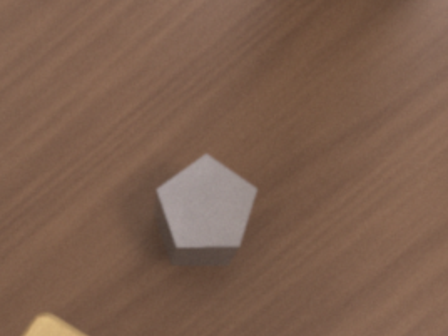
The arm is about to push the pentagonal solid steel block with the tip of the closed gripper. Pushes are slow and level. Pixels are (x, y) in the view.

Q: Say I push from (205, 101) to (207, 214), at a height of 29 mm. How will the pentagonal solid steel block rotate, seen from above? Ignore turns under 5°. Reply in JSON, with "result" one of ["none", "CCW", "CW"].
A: {"result": "none"}
